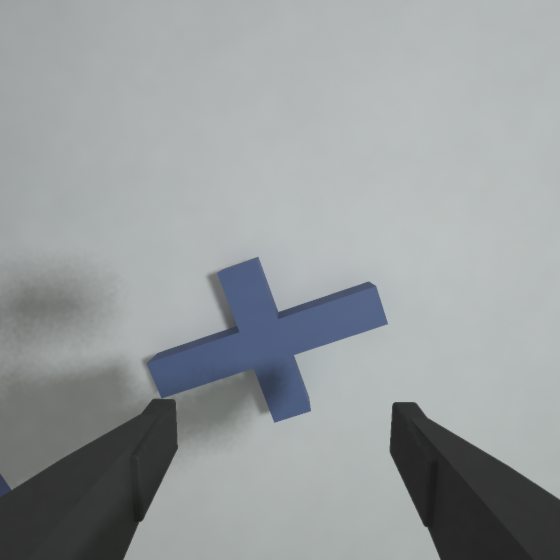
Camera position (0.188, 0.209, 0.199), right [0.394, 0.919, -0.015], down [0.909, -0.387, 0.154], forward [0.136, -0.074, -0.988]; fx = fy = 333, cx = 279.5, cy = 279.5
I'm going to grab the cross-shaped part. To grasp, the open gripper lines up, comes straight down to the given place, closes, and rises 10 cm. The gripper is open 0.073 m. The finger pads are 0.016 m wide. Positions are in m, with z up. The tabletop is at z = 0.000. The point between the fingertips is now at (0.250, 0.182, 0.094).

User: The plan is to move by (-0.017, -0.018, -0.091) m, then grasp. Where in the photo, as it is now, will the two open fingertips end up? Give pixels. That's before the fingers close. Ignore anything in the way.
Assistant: (186, 324) and (306, 325)

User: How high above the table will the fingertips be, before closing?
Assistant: 0.003 m

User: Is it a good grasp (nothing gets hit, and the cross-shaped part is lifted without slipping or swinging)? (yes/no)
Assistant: no

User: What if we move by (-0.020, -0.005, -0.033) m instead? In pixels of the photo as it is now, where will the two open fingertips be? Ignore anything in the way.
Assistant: (170, 345) and (338, 347)

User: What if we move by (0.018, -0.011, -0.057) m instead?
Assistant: (208, 398) and (348, 400)
